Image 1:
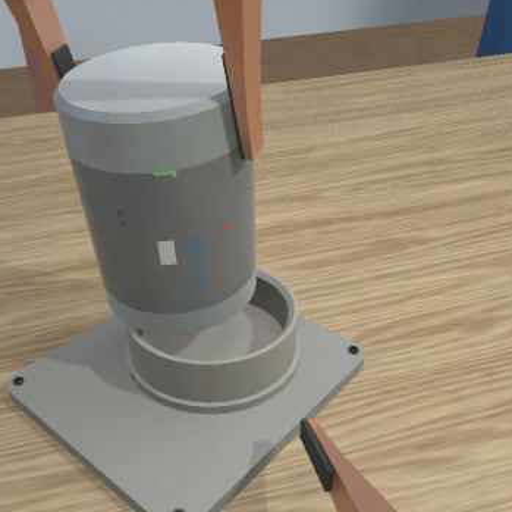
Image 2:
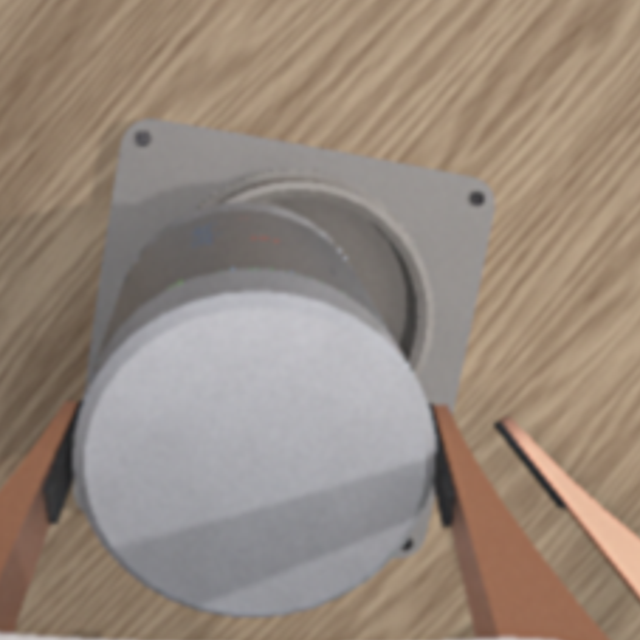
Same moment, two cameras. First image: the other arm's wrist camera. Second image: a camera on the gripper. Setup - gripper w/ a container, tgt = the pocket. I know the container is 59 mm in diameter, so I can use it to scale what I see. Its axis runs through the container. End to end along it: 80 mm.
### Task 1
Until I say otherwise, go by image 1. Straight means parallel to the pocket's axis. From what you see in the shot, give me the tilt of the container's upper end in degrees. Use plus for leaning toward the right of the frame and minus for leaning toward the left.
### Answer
-2°
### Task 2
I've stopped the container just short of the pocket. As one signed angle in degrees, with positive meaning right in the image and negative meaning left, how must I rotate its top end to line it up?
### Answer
2°
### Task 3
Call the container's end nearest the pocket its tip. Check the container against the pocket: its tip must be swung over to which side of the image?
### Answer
Left
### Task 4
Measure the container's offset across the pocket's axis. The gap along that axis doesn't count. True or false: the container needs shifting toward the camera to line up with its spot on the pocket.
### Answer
True
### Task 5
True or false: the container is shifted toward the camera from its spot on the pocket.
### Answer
False
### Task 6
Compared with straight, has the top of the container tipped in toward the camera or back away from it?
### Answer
It has tipped 5 degrees in toward the camera.
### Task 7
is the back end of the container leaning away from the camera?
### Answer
no
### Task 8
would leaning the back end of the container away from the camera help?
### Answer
yes
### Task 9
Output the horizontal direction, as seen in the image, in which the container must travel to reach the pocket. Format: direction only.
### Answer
right
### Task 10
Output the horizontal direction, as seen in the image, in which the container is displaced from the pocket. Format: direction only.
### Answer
left
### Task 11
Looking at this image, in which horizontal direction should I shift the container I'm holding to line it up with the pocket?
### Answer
To the right.
